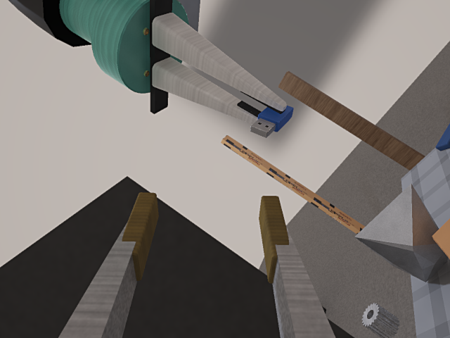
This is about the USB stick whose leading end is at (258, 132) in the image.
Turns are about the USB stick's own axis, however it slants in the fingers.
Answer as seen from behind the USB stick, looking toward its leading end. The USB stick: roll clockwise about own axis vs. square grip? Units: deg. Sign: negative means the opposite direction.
9.2
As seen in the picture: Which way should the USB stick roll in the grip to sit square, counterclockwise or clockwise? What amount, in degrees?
9.2° clockwise
